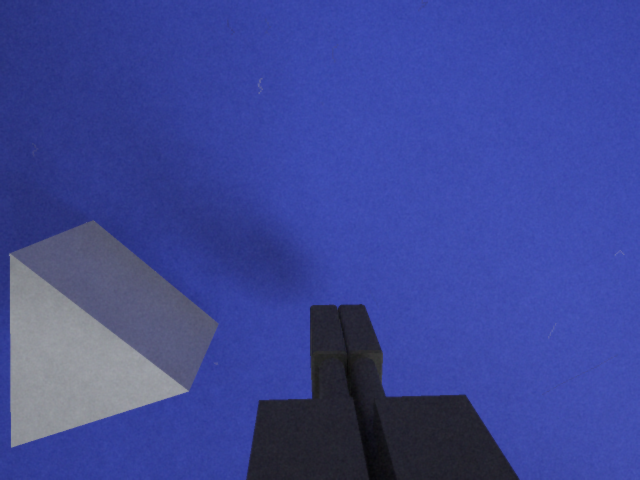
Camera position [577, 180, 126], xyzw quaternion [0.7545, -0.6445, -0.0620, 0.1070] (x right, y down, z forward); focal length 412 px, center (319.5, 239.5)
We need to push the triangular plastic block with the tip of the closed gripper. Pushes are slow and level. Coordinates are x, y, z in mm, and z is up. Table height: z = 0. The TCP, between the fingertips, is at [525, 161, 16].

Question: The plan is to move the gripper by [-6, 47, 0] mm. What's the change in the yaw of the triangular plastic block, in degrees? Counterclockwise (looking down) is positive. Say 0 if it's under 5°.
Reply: -10
